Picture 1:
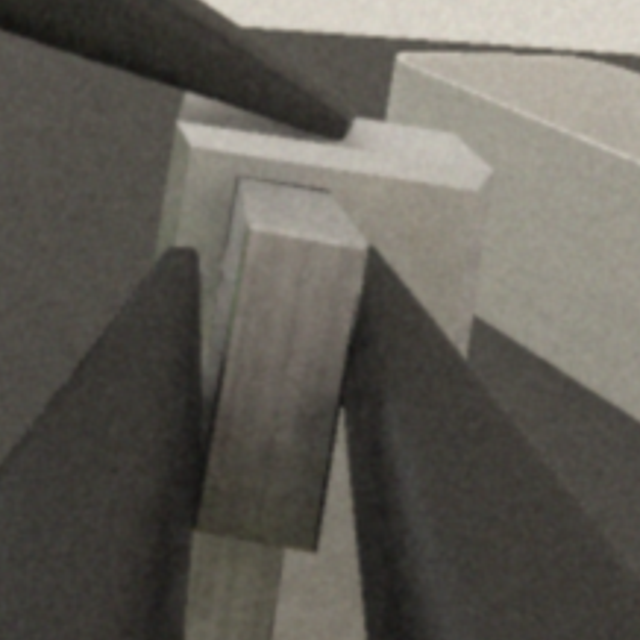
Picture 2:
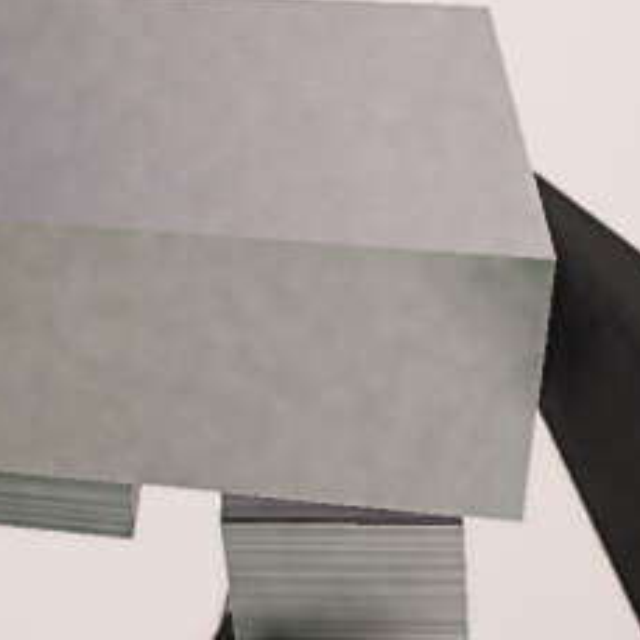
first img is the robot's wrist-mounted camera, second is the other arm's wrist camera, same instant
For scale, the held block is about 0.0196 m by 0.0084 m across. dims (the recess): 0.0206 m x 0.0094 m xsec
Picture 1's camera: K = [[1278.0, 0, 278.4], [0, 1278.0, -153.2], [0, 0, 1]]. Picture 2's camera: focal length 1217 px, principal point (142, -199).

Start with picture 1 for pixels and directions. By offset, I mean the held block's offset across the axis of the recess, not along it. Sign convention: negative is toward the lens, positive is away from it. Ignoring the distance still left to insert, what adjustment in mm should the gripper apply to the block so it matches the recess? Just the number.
2

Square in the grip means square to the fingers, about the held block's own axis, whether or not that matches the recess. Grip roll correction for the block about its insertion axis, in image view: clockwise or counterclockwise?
counterclockwise

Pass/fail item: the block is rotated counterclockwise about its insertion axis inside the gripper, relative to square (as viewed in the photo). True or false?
False

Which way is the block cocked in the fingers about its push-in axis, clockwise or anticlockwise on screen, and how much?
clockwise, 11°

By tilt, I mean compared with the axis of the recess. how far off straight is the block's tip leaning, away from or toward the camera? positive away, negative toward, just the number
+6°

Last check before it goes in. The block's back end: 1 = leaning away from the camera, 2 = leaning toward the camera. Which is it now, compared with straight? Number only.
2

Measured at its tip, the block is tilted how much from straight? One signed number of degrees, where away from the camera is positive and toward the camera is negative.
+6°

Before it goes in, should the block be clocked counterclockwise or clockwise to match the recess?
counterclockwise
